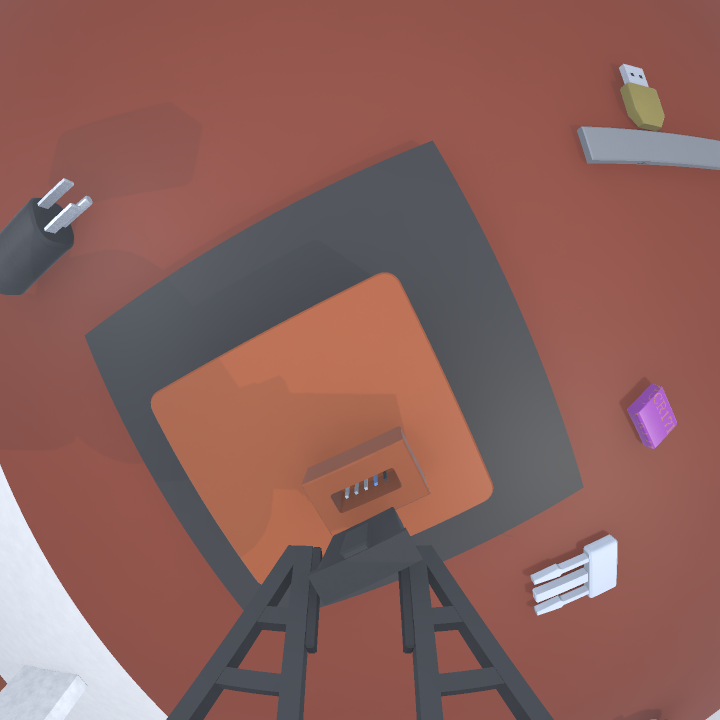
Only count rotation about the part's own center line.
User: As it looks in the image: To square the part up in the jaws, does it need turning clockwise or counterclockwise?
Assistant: clockwise
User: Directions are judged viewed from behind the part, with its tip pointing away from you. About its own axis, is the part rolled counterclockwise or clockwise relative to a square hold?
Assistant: counterclockwise
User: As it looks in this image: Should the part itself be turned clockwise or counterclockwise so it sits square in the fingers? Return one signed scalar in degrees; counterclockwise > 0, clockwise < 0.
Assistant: -27.3
